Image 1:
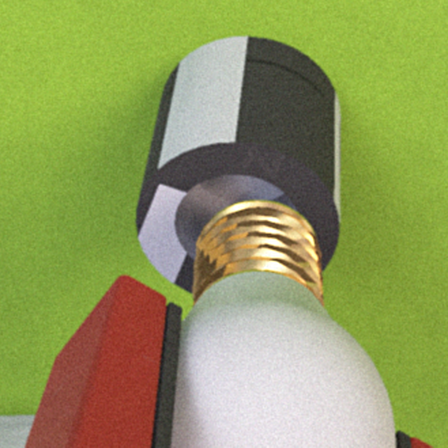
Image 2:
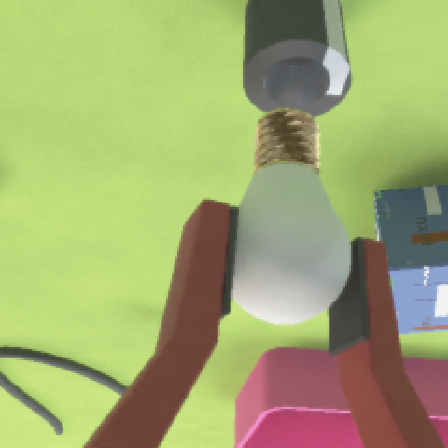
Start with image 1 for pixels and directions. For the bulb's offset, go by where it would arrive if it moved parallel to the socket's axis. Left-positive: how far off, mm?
-2.6 mm
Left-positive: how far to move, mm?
2.6 mm
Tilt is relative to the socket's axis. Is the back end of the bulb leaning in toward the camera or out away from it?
toward
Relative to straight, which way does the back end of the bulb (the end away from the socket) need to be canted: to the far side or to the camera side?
Far side
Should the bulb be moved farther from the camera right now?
Yes
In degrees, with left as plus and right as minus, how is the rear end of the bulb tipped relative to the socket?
-3°
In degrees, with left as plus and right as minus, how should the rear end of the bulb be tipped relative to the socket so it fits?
+3°
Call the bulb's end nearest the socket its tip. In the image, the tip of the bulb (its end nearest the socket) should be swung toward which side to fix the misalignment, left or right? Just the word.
right
